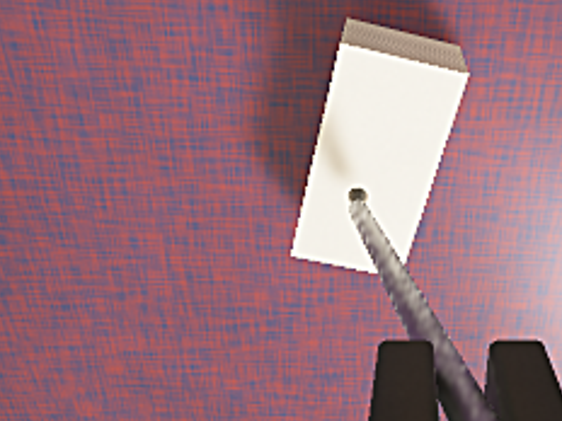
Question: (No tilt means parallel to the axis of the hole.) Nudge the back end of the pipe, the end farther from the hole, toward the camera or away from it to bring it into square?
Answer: Away from it
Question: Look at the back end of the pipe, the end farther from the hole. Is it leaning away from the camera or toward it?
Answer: Toward it
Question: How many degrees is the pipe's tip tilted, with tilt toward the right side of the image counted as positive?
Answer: -9°
